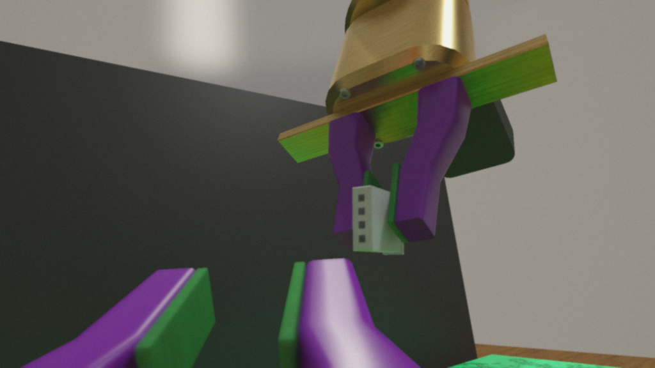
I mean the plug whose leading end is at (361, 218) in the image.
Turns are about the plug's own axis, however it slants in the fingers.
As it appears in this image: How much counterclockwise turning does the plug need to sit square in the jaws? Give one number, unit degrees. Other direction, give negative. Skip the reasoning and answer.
6

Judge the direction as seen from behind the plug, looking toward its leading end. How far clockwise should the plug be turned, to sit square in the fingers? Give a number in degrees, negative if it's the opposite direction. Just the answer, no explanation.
6

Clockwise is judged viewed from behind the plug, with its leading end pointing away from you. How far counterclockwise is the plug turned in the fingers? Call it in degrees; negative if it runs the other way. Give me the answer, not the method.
6

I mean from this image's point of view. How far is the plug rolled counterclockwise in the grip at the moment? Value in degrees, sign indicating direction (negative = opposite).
-6

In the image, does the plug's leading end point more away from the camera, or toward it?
toward
